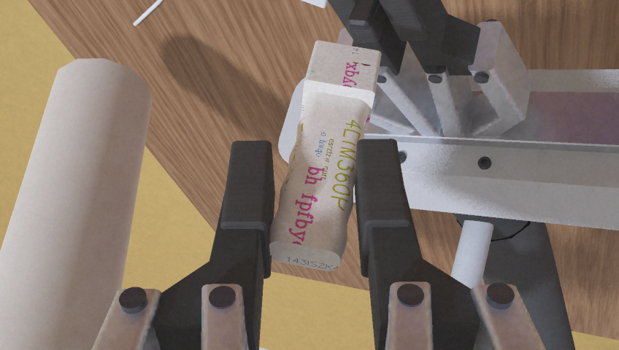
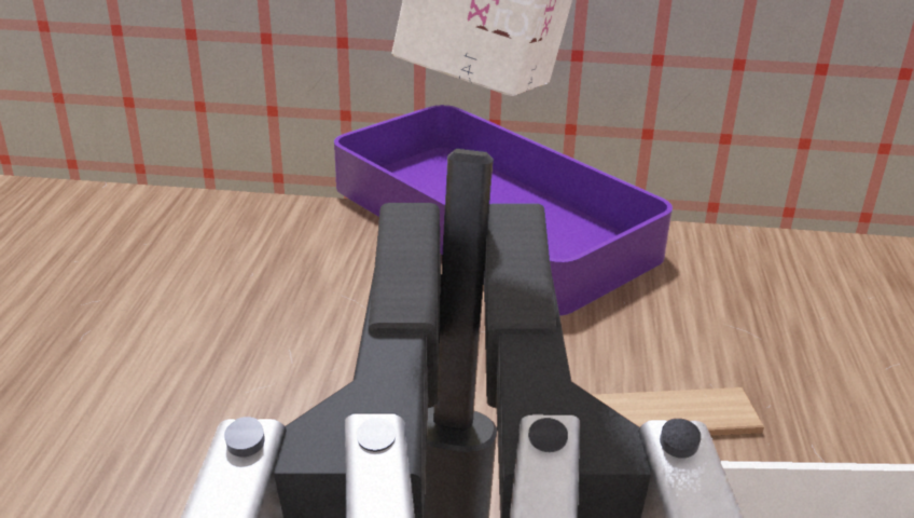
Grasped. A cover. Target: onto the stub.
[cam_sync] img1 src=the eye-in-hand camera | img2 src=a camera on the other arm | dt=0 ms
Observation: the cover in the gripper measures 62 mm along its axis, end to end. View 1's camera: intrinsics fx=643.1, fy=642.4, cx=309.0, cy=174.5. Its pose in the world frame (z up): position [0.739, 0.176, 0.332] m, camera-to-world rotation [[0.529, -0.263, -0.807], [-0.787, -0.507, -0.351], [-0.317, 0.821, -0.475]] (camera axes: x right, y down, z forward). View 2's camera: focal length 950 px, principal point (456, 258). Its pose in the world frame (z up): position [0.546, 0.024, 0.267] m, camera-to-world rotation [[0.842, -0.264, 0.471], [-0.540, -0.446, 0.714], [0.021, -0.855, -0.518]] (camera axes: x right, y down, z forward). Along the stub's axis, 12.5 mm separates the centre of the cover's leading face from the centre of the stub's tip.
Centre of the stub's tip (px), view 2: (470, 152)
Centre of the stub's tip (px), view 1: (357, 27)
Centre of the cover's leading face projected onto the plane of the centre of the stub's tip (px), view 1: (358, 37)
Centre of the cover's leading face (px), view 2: (472, 69)
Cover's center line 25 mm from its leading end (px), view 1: (331, 131)
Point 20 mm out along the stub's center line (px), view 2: (480, 7)
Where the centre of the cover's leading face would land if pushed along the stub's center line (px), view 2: (466, 160)

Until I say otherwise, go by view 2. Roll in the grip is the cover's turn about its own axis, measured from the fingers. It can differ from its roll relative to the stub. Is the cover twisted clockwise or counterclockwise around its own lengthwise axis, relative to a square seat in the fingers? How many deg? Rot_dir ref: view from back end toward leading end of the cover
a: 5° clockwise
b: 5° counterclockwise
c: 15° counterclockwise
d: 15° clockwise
a
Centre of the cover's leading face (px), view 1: (345, 66)

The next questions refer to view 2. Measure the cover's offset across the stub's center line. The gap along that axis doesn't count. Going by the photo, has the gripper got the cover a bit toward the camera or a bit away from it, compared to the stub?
A bit toward the camera, 3 mm.

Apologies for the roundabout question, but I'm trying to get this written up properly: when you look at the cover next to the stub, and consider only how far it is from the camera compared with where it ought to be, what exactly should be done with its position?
Move it farther from the camera

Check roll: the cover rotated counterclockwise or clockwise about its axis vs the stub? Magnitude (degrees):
13° clockwise

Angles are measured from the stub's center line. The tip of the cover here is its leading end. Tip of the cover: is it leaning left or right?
Left.
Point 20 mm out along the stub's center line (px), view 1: (335, 76)
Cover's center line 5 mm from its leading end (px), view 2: (481, 32)

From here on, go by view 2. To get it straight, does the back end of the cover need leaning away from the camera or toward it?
Toward the camera

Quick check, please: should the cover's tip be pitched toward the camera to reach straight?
No

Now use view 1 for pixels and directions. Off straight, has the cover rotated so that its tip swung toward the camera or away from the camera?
Away from the camera

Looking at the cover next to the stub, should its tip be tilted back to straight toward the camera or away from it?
Its tip should be tilted back toward the camera.
